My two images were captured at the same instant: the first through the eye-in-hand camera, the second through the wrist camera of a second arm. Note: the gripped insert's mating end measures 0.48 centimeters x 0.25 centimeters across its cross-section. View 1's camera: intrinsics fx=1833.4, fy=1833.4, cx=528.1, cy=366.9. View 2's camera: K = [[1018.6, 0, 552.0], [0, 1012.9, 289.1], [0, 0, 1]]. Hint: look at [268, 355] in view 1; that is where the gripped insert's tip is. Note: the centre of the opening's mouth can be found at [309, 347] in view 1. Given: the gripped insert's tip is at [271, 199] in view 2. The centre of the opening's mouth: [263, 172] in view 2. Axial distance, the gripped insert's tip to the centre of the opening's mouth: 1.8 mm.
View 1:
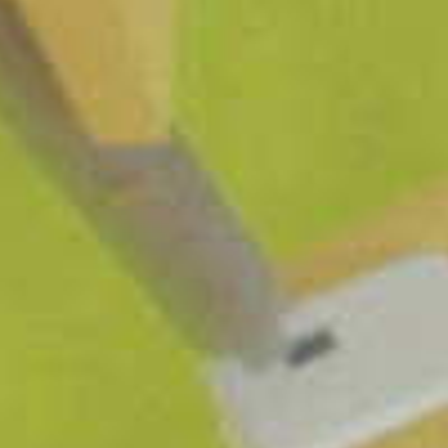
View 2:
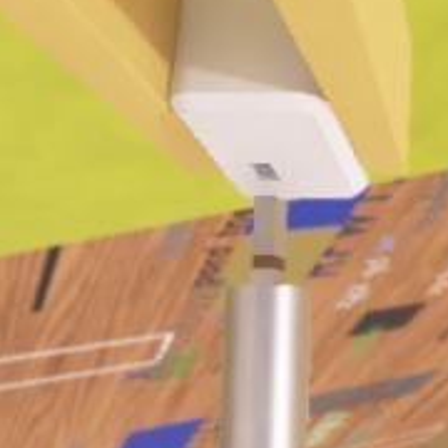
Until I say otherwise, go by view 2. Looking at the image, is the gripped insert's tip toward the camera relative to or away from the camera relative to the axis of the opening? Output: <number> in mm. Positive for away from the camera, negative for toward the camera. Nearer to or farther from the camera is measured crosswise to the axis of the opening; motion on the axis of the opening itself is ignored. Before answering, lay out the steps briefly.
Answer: View 2: tip at [271, 199], opening at [263, 172]
View 1: tip at [268, 355], opening at [309, 347]
Let g be the gap along the axis, d the offset away from view 2's camera, and s the offset to the right in view 2
s ≈ 1.2 mm
In view 2 it looks 3.1 mm out along the axis: 0.93 g + 0.38 d = 3.1
In view 1 it looks -3.9 mm across the axis (right is positive): -1.0 d - 0.02 s = -3.9
Solving: g = 1.7 mm, d = 3.9 mm
Answer: 3.9
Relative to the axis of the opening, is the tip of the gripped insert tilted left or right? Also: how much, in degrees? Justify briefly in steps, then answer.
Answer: Tip at [271, 199]
20 mm back along its center line: [265, 366]
If it were straight, that would be at [257, 363]
The difference has a component of 9.3 px right
At about 9.0 px/mm, that's 9.3 / 9.0 = 1.0 mm
Its tail end leans asin(1.0 / 20) = 3° that way, so its tip points left
Answer: Left, 3°
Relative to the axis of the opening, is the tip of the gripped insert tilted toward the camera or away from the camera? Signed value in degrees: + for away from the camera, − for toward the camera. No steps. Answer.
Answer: -11
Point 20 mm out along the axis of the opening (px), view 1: [288, 233]
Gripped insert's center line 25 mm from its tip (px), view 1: [176, 234]
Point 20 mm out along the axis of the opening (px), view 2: [248, 339]
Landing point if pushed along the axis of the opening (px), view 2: [272, 185]
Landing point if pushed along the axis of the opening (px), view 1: [270, 364]
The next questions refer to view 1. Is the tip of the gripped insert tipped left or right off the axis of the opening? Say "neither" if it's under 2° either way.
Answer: Right
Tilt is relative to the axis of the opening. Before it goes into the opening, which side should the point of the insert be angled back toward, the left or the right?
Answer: It should be angled back toward the left.
